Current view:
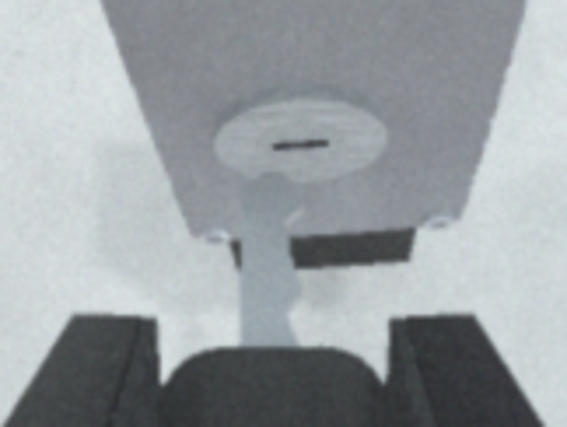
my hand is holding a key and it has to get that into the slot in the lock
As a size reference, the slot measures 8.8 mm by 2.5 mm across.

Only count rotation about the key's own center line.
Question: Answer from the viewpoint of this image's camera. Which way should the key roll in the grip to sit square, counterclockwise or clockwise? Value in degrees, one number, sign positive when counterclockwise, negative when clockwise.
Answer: -1
